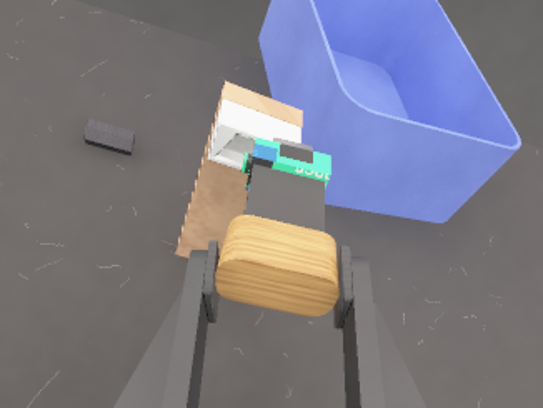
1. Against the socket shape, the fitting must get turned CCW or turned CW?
CW
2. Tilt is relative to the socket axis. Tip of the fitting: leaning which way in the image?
Right
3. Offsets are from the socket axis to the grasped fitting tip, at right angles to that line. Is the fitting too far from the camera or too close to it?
Too close to the camera, by 3.0 mm.
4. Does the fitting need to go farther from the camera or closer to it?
Farther from the camera, by 3.0 mm.
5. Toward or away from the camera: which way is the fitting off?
Toward the camera
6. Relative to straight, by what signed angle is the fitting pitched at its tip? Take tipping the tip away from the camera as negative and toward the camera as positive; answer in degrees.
-6°
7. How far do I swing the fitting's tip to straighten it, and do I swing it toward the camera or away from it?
6°, toward the camera
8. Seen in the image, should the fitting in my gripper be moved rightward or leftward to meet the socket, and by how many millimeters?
Leftward, 12.7 mm
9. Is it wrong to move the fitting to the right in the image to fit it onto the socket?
Yes
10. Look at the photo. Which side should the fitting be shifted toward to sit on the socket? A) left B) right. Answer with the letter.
A
